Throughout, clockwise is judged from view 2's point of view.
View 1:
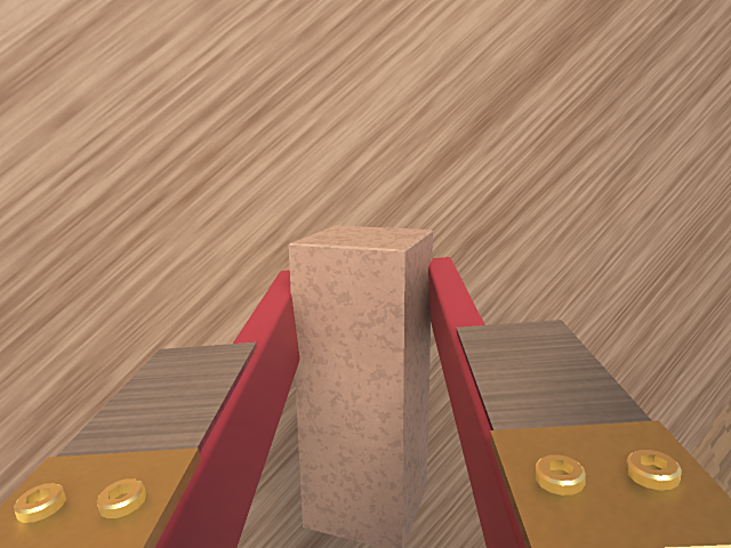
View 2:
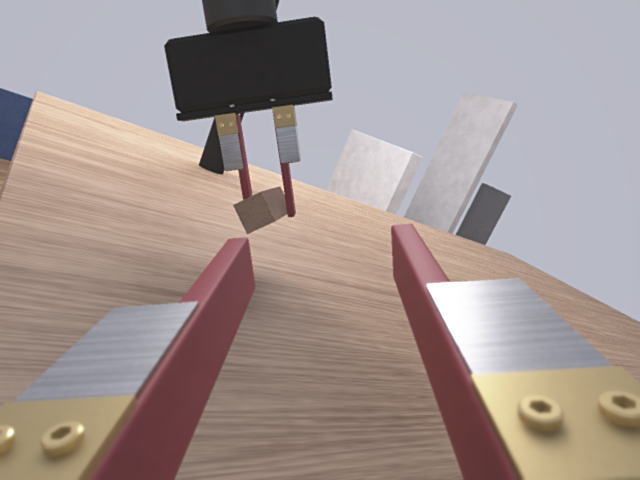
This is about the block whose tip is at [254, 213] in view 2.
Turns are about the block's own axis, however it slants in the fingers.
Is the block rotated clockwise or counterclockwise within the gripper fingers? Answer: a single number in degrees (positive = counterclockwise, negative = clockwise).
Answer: +18
